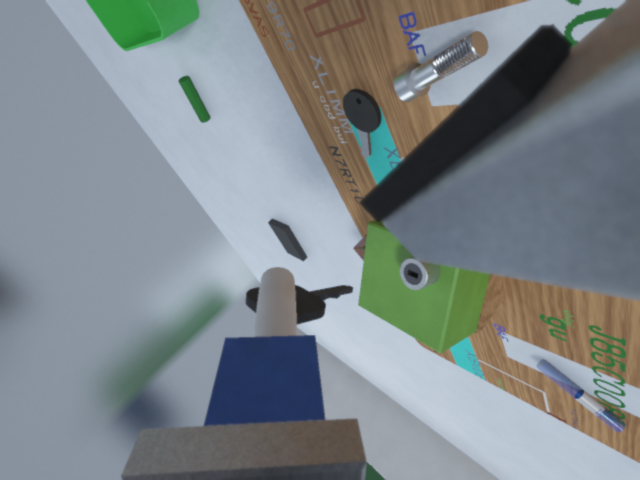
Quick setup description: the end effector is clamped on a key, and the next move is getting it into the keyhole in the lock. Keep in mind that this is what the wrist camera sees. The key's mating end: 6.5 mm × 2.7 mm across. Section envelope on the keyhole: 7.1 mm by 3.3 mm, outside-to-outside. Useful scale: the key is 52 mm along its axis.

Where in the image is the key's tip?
(351, 289)
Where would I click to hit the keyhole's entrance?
(412, 274)
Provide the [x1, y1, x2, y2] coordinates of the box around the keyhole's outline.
[407, 269, 418, 279]
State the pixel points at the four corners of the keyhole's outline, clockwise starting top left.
(408, 269), (418, 273), (417, 279), (407, 274)
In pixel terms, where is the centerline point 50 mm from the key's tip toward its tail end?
(260, 308)
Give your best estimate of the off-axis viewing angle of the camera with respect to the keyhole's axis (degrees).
39 deg
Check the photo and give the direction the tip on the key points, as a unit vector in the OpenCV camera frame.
[0.75, -0.06, 0.66]
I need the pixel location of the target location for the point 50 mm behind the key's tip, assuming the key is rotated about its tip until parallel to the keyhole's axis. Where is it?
(259, 320)
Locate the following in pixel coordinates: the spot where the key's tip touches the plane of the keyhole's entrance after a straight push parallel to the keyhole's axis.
(414, 268)
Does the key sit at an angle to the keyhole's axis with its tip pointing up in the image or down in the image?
Down
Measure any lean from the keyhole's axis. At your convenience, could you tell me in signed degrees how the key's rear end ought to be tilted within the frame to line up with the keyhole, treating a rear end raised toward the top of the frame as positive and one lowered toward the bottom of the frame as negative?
-5°
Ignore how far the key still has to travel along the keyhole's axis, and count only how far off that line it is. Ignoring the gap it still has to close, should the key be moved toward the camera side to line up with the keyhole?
No
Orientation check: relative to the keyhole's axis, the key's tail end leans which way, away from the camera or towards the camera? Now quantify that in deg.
Towards, 3 deg
